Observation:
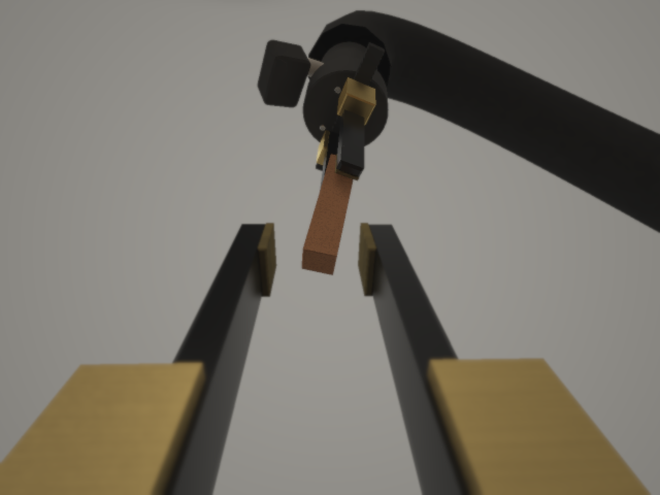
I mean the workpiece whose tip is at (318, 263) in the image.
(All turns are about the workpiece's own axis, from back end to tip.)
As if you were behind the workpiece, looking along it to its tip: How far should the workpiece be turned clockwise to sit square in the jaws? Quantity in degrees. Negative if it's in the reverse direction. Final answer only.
-15
